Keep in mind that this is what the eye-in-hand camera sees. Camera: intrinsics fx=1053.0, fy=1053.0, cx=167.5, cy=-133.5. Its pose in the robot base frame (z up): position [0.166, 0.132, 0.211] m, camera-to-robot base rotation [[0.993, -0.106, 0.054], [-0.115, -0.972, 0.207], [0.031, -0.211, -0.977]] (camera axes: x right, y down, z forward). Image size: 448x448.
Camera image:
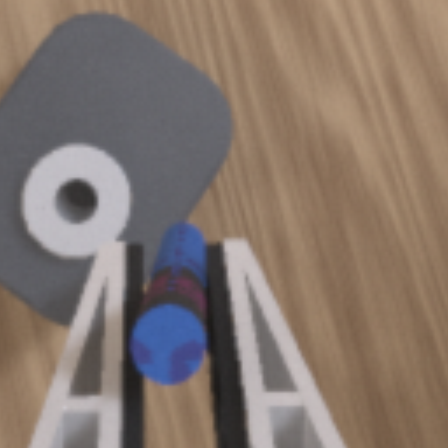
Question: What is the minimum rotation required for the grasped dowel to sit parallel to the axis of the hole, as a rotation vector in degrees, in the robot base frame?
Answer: [1, 4, 0]
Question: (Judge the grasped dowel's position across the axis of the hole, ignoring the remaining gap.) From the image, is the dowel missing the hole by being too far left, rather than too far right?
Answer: No
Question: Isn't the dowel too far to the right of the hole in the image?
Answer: Yes
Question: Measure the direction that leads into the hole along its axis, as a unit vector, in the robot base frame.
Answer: [0.00, 0.00, -1.00]
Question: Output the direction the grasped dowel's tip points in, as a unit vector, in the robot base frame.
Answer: [0.06, -0.01, -1.00]
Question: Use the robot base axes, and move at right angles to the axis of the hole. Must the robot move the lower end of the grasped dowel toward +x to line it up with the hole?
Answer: No
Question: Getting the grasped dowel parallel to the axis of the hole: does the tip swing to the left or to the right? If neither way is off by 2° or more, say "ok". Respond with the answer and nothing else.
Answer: Left
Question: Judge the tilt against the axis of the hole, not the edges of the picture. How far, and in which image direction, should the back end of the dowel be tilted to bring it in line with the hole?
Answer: 4° to the right
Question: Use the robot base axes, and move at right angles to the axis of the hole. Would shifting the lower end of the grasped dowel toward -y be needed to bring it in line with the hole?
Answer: No
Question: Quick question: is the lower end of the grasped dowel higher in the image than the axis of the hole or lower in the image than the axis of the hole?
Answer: Lower
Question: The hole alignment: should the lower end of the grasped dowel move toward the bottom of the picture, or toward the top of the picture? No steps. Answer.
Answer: Up
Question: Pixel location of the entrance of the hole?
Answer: [76, 201]
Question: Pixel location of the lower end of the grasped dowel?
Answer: [182, 245]
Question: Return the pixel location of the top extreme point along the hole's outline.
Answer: [76, 178]
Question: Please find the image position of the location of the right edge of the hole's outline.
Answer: [98, 201]
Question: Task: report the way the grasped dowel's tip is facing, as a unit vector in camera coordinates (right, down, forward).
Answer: [0.03, 0.22, 0.98]
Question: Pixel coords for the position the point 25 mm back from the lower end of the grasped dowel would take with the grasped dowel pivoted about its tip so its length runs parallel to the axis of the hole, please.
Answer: [190, 269]
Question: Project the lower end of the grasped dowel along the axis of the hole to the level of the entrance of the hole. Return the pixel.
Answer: [179, 235]
